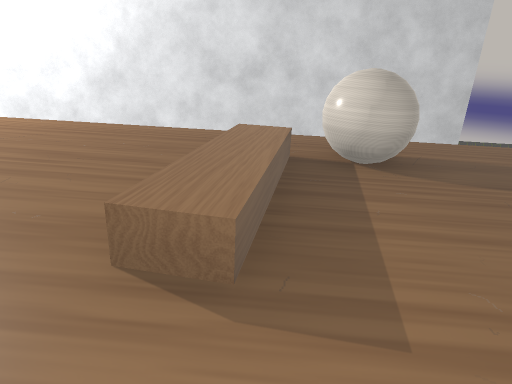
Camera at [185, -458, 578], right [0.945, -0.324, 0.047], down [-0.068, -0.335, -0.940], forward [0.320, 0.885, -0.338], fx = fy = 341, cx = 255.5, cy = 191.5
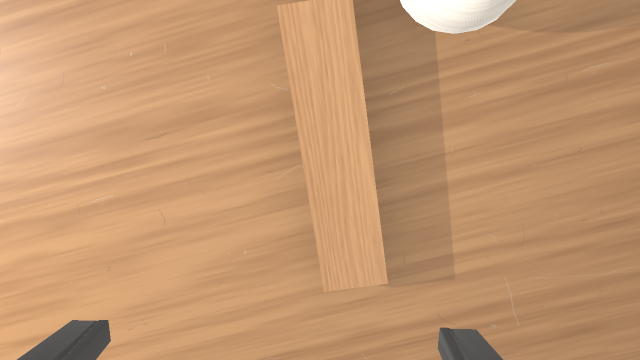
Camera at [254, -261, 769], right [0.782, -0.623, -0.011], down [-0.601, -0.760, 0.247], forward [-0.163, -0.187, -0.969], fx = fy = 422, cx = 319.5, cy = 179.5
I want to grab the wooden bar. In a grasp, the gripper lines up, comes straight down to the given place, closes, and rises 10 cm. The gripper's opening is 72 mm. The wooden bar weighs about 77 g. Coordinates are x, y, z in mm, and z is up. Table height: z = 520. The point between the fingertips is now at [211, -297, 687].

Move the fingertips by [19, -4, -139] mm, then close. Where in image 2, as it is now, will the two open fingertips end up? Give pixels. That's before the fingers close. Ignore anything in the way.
[269, 161] and [404, 164]

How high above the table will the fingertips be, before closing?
29 mm

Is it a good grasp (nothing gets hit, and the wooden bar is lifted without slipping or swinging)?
No

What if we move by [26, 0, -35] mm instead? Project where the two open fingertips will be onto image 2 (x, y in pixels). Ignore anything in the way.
[233, 209] and [481, 214]
